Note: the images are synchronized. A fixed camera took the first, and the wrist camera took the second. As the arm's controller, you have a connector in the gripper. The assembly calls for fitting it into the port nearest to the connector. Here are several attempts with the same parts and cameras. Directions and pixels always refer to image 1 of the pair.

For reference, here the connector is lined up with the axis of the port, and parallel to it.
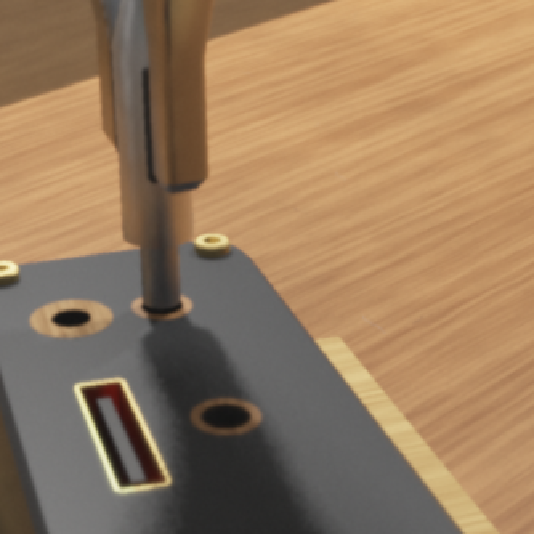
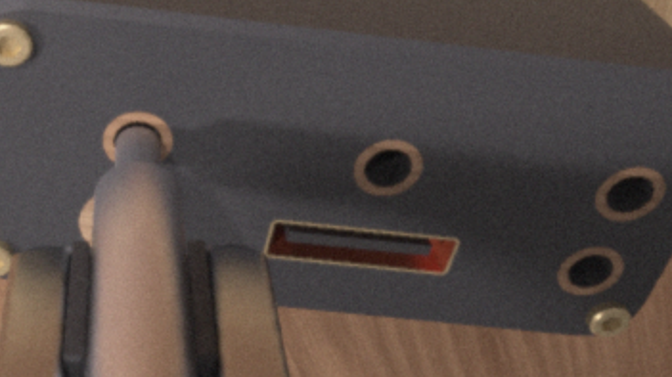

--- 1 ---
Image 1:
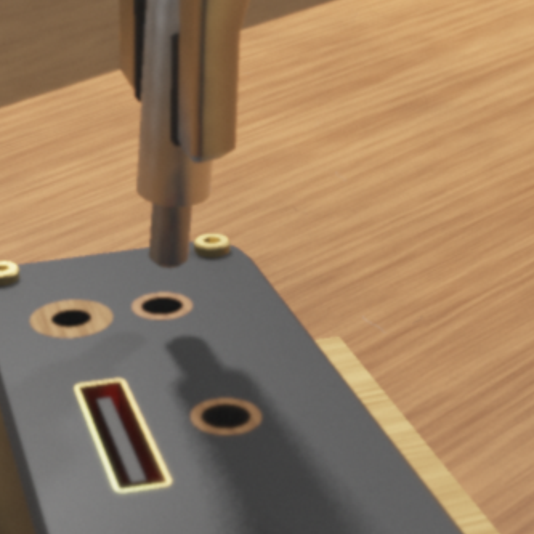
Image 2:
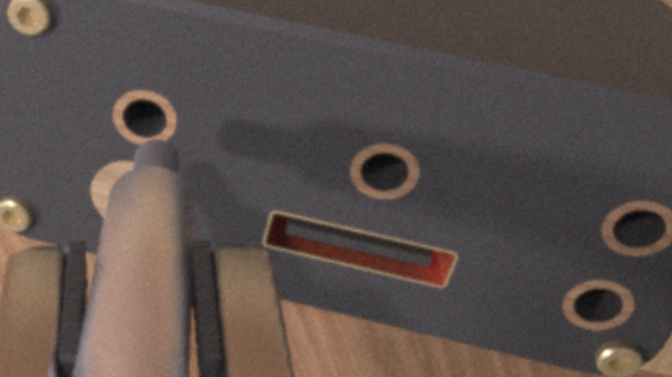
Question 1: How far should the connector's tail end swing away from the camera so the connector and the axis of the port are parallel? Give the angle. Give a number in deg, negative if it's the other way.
5
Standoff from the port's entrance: 8.3 mm

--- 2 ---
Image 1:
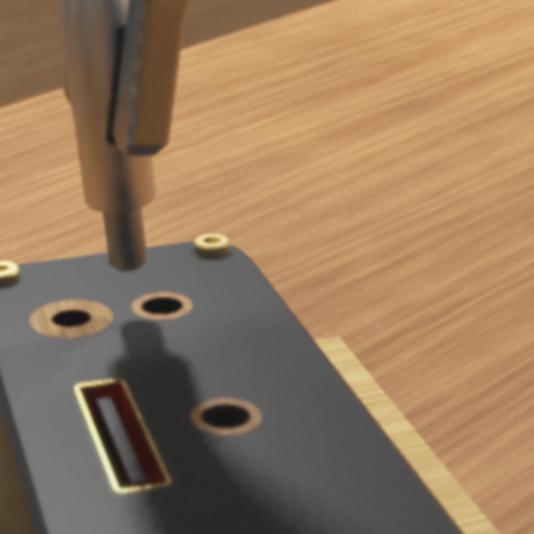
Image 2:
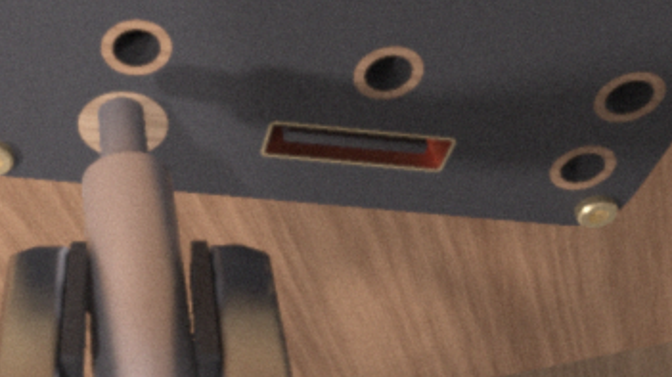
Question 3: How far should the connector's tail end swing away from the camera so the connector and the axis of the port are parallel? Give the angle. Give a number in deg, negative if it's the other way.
6
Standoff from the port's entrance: 6.4 mm

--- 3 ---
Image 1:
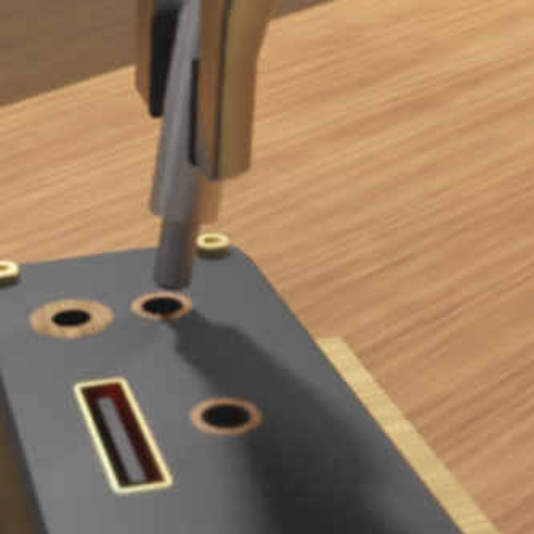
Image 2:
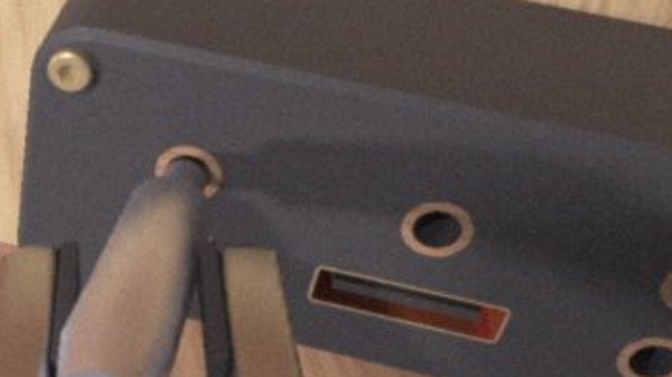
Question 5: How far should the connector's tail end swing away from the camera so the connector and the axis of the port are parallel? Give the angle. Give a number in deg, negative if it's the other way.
-6
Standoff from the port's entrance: 2.8 mm
